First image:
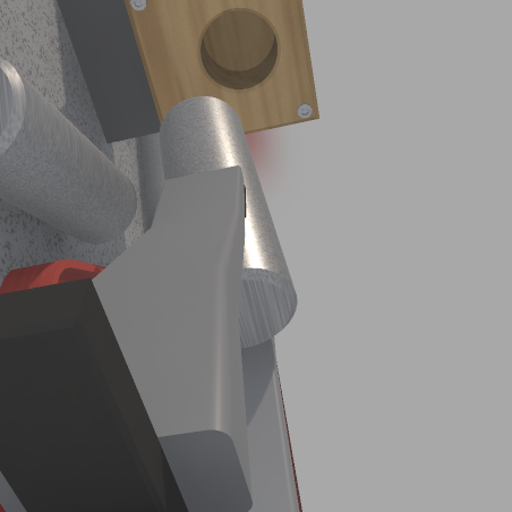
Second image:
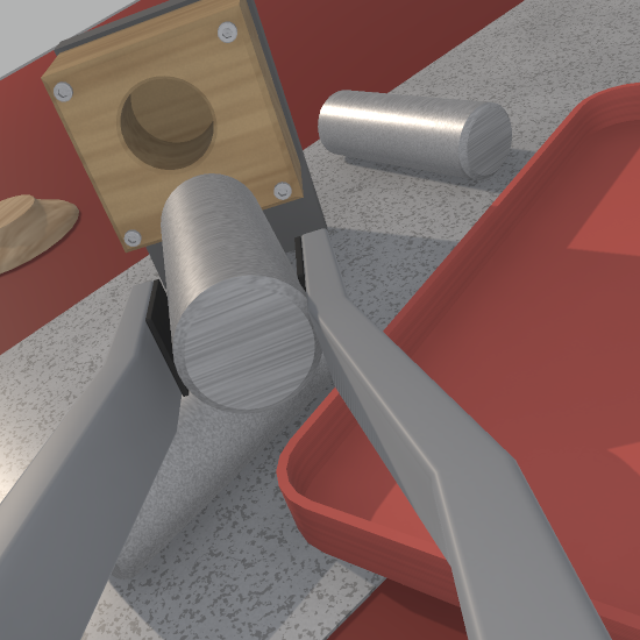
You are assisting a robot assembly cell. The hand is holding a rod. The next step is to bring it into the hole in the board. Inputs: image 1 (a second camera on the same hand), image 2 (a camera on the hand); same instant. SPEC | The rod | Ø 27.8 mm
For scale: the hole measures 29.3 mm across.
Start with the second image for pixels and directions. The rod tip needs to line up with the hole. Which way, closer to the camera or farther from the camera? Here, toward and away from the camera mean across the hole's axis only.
closer

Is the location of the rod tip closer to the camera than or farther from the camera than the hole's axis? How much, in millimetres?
farther, 7.7 mm

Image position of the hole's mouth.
x=166, y=127

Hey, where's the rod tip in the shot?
x=211, y=222

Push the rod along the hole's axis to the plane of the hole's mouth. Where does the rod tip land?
x=218, y=162

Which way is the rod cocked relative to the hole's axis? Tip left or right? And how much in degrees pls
left, 6°

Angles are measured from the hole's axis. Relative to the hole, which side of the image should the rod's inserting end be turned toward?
Right

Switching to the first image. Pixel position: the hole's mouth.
x=239, y=52

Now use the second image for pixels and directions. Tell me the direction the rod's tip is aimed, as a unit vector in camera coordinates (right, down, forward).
[-0.12, -0.41, 0.91]

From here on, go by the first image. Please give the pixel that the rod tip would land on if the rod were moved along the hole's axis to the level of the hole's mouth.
x=204, y=90

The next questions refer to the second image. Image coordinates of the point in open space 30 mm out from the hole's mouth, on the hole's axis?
x=156, y=164

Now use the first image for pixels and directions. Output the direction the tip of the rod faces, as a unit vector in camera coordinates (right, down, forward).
[-0.14, -0.68, 0.72]

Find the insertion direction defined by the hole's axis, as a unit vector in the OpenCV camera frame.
[0.02, -0.57, 0.82]

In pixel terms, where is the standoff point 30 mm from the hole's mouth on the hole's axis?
x=239, y=76

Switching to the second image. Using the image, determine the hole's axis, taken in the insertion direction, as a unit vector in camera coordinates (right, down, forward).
[0.02, -0.57, 0.82]

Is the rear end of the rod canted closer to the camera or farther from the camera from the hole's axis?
closer

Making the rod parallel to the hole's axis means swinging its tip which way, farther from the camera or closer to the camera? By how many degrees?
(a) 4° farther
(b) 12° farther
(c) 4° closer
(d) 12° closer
d

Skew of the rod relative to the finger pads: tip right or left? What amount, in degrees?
left, 11°

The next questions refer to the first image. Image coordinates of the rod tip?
x=200, y=131

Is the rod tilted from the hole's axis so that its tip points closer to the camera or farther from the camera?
closer
